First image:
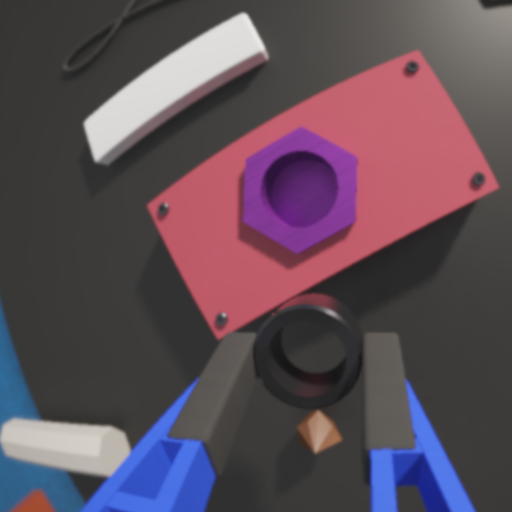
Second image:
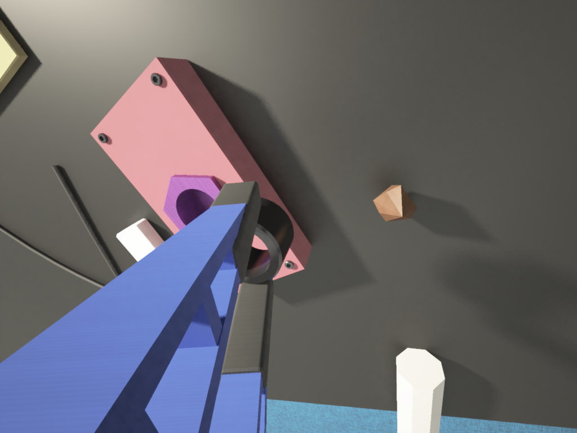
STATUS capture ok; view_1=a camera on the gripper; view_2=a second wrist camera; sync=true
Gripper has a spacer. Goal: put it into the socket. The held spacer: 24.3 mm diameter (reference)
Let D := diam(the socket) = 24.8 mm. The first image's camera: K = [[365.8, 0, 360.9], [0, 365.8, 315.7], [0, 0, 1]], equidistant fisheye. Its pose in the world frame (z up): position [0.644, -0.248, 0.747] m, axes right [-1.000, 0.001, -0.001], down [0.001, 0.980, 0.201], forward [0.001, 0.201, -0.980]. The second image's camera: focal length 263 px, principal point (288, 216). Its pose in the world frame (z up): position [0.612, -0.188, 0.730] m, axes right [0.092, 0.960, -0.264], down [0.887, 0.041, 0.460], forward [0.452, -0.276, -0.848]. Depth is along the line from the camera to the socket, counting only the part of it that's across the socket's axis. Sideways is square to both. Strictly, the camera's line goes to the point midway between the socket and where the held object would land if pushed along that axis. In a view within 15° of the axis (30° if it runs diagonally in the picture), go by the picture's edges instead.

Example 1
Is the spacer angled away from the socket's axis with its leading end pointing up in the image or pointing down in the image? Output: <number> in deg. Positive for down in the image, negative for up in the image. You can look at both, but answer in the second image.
0
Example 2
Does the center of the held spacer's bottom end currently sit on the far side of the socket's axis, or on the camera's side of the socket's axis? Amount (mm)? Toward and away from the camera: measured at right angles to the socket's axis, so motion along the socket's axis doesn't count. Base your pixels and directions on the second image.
Camera's side, 36.7 mm
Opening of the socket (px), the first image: (298, 188)
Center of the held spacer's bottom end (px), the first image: (314, 341)
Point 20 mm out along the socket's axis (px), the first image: (285, 177)
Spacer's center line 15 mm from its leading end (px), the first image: (306, 360)
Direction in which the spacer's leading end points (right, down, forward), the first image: [0.00, -0.21, 0.98]
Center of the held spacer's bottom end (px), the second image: (260, 228)
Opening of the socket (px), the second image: (198, 212)
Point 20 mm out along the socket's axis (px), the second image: (172, 234)
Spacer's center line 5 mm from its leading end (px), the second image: (254, 236)
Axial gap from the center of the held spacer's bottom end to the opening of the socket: 23.9 mm
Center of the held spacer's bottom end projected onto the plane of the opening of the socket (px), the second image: (280, 200)
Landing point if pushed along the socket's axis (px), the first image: (324, 321)
